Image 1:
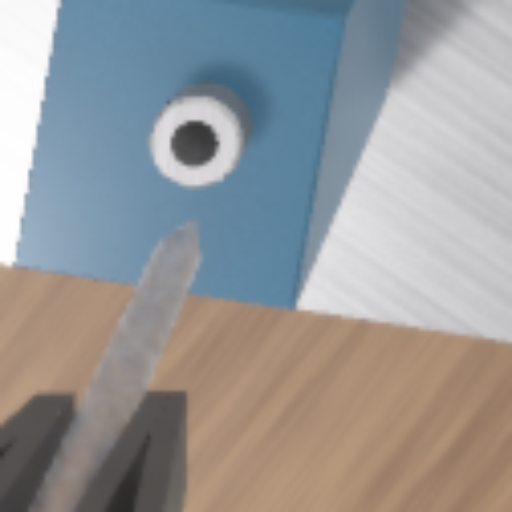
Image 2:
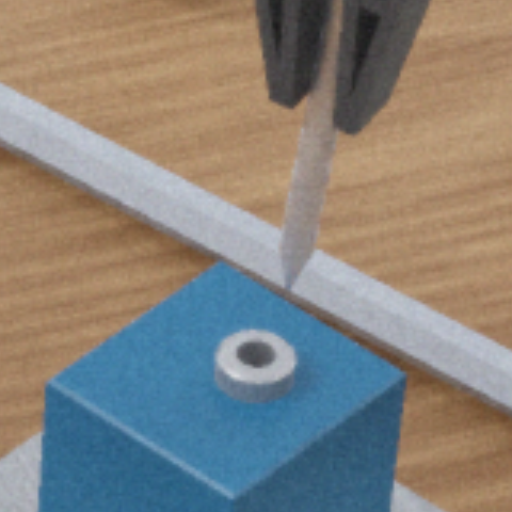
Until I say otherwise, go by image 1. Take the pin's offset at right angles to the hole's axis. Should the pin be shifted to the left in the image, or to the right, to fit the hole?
It should be shifted to the left.
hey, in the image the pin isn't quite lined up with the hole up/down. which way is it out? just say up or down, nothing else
down
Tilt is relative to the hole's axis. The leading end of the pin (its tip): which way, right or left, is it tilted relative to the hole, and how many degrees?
Left, 5°
